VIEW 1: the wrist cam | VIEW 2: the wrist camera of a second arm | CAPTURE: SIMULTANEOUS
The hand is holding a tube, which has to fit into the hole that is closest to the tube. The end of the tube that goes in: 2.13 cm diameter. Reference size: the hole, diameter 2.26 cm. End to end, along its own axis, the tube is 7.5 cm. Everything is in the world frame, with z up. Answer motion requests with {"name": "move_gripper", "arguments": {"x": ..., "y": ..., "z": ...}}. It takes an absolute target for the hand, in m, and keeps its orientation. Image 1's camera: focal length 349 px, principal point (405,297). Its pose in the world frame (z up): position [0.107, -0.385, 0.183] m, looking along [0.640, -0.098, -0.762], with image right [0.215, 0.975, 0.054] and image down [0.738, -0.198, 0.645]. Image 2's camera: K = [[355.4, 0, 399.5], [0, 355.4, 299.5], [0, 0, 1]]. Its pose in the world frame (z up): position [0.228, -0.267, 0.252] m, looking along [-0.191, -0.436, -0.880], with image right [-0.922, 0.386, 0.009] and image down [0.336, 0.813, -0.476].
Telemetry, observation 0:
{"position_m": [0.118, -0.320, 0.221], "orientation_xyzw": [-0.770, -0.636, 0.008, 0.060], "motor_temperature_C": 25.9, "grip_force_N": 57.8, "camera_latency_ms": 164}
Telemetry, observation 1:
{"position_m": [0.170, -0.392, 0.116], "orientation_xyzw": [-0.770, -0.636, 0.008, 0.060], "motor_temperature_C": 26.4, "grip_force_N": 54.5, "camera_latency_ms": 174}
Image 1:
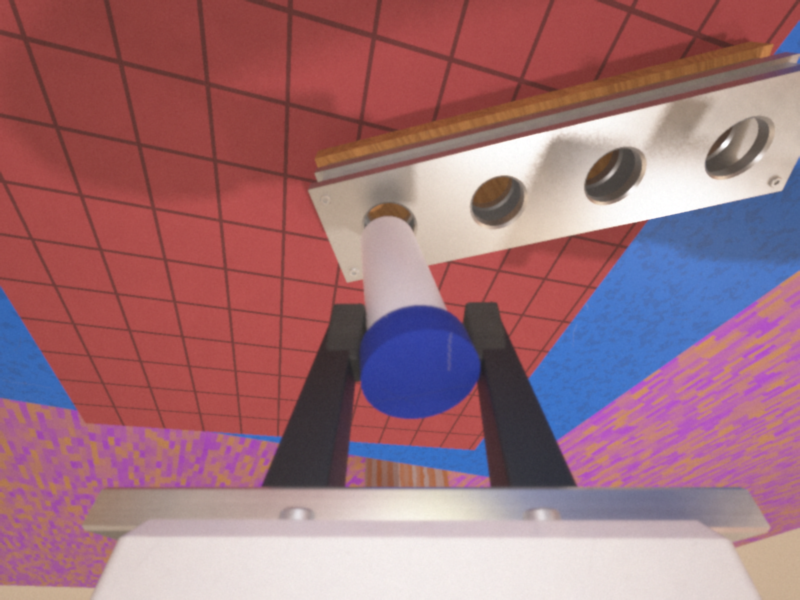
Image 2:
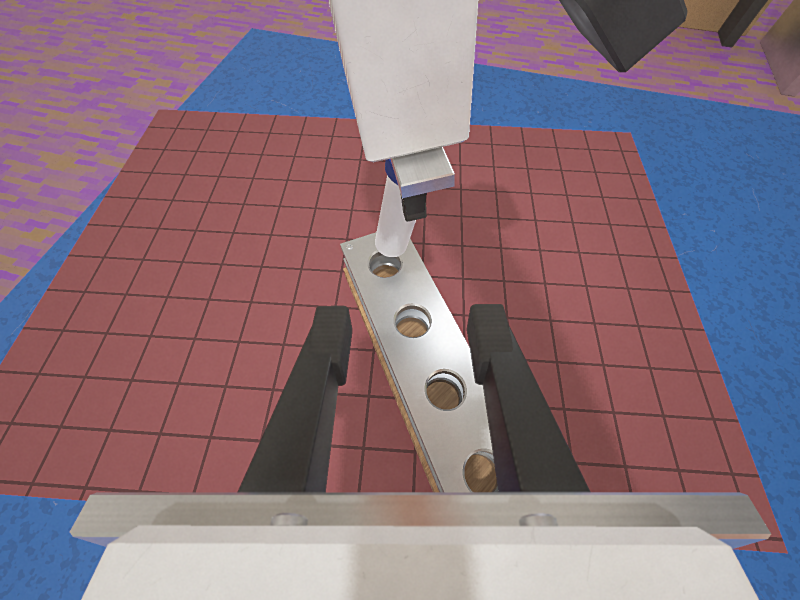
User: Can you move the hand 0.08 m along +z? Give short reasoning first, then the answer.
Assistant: Now at [0.170, -0.392, 0.116]
Move by [0.000, 0.000, 0.080]
x: 0.170 + 0.000 = 0.170
y: -0.392 + 0.000 = -0.392
z: 0.116 + 0.080 = 0.196
Answer: {"name": "move_gripper", "arguments": {"x": 0.170, "y": -0.392, "z": 0.196}}
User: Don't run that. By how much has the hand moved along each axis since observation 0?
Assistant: [0.052, -0.072, -0.105]
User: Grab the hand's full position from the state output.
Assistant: [0.170, -0.392, 0.116]
